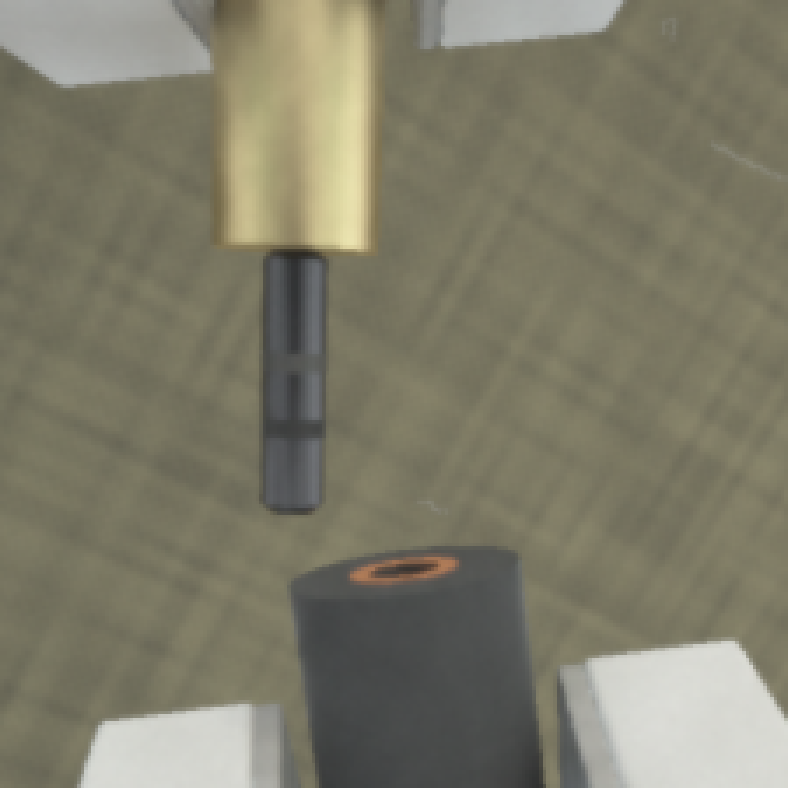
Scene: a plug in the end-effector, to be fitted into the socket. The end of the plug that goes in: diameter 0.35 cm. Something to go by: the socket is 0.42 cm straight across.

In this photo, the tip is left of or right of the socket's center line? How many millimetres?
left, 5.9 mm
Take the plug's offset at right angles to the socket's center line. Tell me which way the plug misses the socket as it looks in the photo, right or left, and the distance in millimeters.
Left, 5.9 millimeters
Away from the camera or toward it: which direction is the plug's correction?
Away from the camera.
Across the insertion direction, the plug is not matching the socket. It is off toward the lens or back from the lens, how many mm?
Toward the lens, 1.9 mm.
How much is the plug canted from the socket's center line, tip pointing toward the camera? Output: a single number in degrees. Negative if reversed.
-2
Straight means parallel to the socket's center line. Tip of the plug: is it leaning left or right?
Left.
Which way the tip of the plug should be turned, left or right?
It should be turned to the right.
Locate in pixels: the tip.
(291, 511)
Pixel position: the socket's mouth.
(404, 570)
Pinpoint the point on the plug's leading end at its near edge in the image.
(291, 515)
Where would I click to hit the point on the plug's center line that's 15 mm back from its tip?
(295, 230)
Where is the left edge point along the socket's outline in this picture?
(368, 575)
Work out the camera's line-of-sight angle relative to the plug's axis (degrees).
80 degrees
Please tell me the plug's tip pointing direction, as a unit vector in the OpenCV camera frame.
[-0.04, 0.98, 0.21]
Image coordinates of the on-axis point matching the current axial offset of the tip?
(394, 493)
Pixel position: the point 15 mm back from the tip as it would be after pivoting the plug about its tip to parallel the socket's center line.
(250, 233)
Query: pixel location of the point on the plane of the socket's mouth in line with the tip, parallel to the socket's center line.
(303, 590)
